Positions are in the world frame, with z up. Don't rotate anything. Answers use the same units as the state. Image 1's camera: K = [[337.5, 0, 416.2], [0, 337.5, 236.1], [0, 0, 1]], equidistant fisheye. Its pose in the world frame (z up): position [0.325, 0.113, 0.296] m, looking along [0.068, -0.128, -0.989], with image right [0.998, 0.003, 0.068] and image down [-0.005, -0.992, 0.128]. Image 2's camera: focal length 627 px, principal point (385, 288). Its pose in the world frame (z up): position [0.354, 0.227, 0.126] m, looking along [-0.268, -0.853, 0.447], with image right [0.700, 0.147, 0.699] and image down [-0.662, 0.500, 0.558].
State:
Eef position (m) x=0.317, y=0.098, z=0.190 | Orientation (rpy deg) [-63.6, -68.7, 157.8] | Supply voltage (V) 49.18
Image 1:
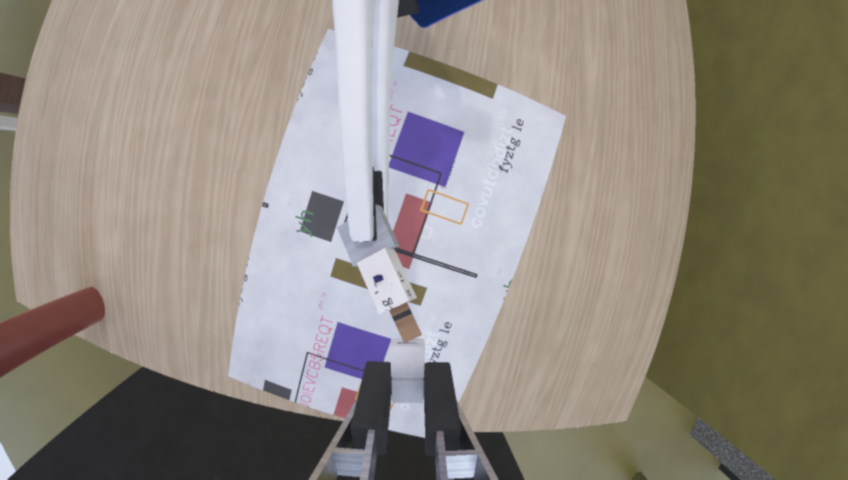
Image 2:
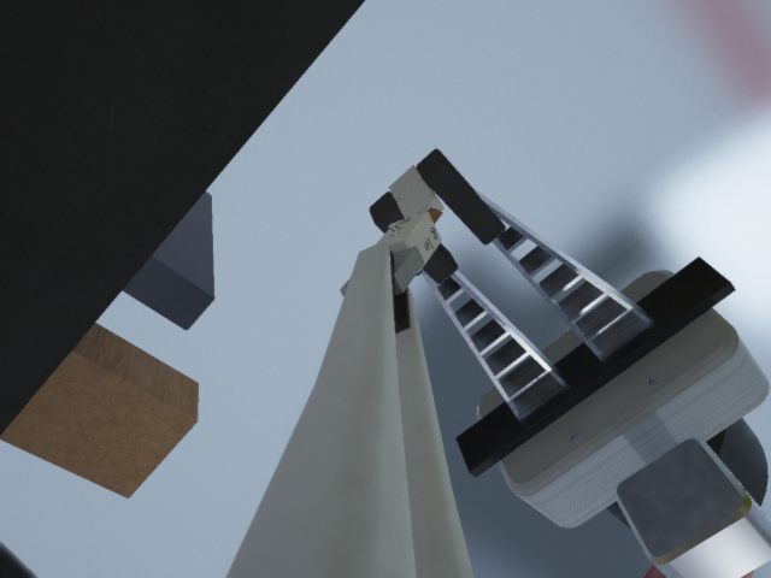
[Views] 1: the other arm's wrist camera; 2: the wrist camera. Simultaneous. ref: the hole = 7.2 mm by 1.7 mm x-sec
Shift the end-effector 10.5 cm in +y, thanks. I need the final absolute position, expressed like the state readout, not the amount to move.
x=0.317, y=0.203, z=0.190
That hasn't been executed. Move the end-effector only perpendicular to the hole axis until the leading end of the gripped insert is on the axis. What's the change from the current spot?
x=-0.002, y=0.000, z=0.000
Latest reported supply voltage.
49.18 V
